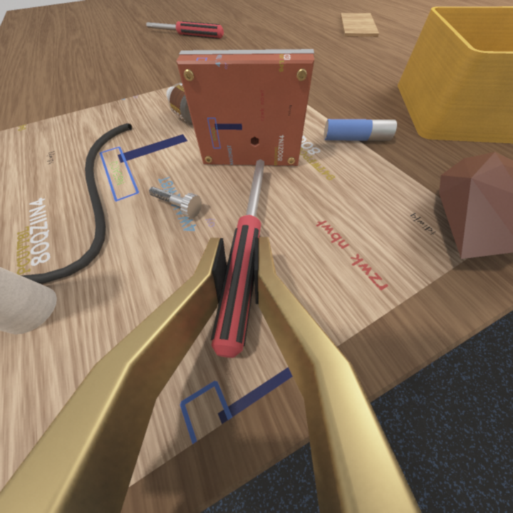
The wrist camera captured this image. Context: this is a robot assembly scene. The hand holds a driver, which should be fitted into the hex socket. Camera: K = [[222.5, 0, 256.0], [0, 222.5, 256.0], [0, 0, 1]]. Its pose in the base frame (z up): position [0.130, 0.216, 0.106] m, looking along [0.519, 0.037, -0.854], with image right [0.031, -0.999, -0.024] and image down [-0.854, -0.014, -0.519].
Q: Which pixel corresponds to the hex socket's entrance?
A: [254, 141]
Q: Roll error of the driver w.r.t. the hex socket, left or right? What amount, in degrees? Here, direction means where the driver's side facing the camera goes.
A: Unclear from this view: somewhere between 5° left and 23° right. I'd look again from closer, or from another side.
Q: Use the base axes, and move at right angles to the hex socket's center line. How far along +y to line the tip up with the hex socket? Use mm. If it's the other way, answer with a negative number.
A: 4.2
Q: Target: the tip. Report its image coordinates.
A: [260, 162]
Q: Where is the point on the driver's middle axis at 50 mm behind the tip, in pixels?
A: [250, 218]
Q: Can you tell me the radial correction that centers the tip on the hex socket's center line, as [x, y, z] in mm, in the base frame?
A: [0.1, 4.2, 9.2]
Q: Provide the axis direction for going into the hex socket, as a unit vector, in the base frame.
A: [1.00, -0.03, 0.00]
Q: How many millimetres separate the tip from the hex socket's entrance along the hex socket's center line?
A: 9.0 mm
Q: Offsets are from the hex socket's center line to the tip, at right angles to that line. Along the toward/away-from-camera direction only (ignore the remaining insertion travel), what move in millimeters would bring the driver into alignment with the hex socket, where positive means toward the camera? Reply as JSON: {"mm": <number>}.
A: {"mm": 8.7}
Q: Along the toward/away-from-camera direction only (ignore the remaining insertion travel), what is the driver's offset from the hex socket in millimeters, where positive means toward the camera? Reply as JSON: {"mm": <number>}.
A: {"mm": -8.7}
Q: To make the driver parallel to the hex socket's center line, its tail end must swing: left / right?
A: Right
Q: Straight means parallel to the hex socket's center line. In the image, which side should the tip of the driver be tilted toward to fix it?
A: Left
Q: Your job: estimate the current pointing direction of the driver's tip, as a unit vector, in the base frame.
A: [1.00, -0.09, 0.00]
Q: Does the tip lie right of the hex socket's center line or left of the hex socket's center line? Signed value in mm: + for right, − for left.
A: 5.1
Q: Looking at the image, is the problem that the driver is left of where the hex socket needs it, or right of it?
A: It's right of it.
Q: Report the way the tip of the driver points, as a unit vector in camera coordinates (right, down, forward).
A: [0.12, -0.85, 0.52]
